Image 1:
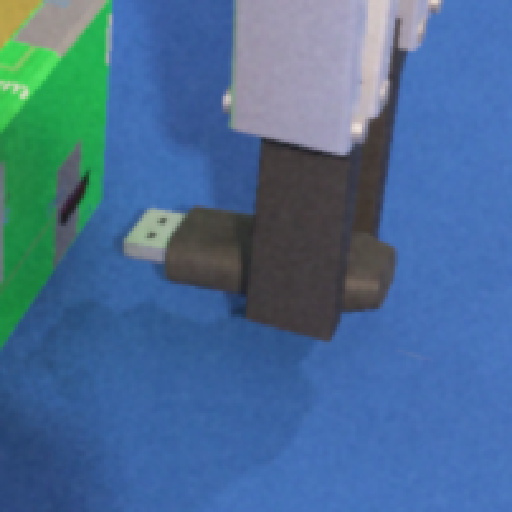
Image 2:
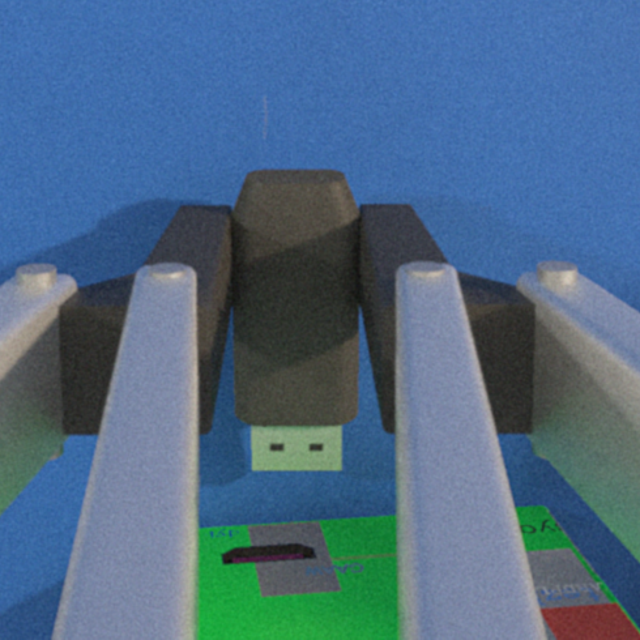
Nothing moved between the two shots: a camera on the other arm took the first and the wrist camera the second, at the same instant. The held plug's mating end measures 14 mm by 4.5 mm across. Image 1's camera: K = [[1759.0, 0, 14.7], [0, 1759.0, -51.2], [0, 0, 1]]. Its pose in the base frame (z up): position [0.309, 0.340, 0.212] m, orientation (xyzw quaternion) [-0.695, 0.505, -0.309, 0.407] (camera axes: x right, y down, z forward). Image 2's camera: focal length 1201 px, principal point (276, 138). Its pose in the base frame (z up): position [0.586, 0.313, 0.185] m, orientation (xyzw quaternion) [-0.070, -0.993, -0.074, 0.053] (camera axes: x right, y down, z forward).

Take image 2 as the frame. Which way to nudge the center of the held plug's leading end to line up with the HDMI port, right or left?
left
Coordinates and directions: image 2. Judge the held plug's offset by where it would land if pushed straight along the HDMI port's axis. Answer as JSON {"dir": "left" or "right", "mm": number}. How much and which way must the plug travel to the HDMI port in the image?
{"dir": "left", "mm": 4.7}
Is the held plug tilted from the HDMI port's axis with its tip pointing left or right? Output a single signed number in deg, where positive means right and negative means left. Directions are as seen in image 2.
-0.3
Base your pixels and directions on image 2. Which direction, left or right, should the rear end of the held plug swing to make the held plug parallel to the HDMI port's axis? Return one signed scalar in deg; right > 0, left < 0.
-0.3
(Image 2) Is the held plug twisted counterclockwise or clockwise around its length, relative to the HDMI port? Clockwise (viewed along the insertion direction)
clockwise
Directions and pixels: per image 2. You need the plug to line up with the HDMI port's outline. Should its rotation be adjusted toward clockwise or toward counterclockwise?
It should be adjusted toward counterclockwise.
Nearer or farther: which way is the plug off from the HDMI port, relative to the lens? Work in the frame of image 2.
Farther
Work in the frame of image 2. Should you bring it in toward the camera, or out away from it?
In toward the camera
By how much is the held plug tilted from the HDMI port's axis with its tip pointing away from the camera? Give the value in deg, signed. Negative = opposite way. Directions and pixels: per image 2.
7.1
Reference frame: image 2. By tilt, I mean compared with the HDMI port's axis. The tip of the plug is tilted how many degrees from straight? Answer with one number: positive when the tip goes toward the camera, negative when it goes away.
-7.1°
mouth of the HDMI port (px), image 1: (74, 200)
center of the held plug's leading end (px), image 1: (135, 235)
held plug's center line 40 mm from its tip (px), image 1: (344, 270)
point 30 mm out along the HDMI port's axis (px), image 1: (221, 241)
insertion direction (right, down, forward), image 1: [-0.91, -0.21, 0.35]
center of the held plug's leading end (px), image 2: (296, 464)
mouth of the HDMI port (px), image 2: (268, 553)
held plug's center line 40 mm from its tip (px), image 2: (295, 226)
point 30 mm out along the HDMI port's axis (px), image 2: (265, 372)
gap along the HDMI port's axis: 14.6 mm
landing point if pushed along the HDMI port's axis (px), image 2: (297, 550)
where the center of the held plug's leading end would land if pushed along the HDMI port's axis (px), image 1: (64, 214)
